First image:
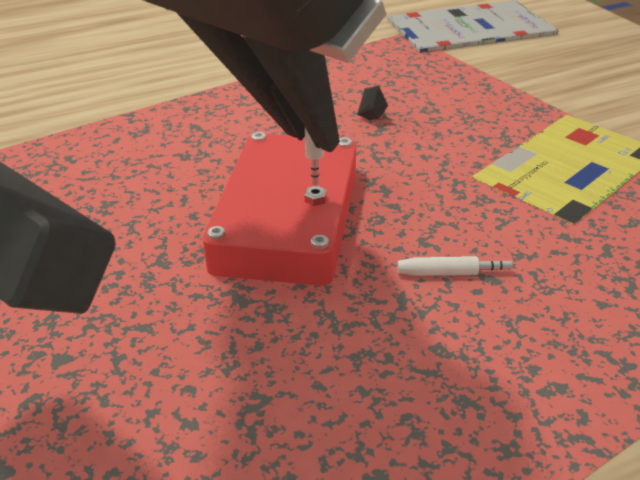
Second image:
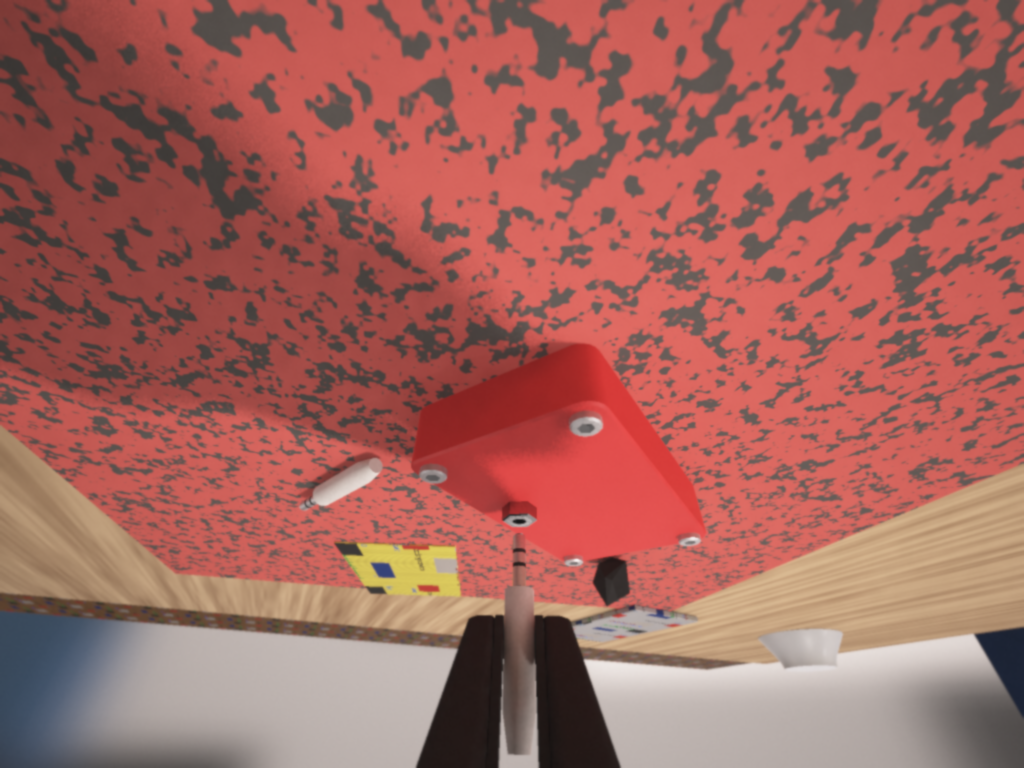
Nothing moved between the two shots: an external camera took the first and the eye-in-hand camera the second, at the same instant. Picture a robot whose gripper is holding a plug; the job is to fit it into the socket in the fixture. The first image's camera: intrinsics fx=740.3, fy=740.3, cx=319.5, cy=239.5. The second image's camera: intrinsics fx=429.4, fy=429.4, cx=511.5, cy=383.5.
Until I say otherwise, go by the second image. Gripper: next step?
It's lined up and straight, so guide it straight in.
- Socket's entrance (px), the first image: (315,191)
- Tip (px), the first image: (315,184)
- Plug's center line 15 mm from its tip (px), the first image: (314,152)
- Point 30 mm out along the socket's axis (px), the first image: (314,127)
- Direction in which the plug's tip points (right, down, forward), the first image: [0.01, 0.79, 0.61]
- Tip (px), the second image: (519,534)
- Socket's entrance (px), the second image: (519,521)
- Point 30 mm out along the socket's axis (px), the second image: (519,646)
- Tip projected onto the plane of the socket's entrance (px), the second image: (519,521)
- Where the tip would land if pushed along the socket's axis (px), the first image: (315,191)
